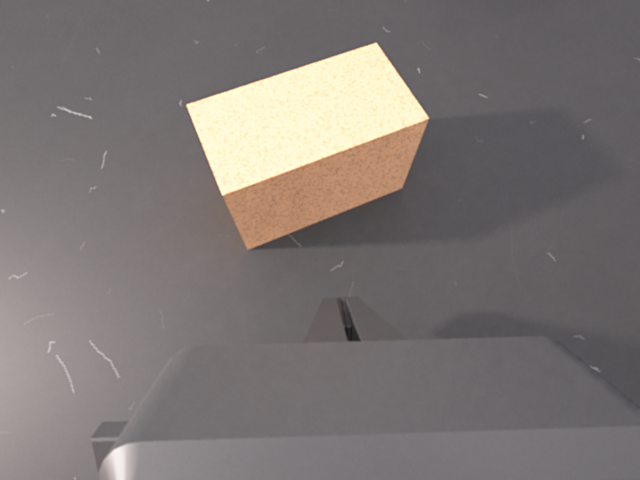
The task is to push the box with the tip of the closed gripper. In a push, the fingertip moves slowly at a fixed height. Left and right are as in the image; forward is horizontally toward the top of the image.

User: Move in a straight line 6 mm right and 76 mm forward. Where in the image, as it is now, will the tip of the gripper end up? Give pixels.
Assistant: (350, 155)

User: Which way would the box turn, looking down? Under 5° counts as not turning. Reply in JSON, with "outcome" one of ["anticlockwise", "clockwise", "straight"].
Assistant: {"outcome": "anticlockwise"}
